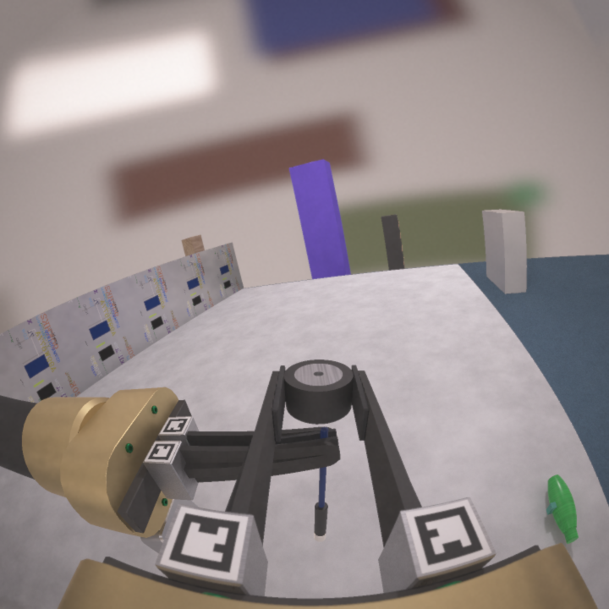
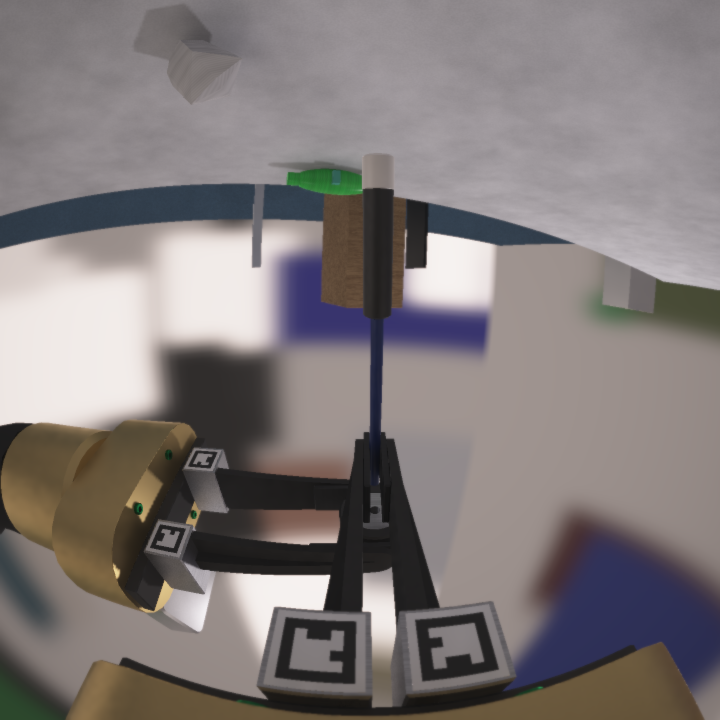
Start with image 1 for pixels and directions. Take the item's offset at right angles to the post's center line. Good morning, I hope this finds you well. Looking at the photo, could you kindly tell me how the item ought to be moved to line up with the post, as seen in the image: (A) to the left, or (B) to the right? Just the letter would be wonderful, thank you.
B
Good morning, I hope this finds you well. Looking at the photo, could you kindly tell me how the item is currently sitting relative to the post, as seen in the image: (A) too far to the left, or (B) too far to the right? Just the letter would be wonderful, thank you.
A
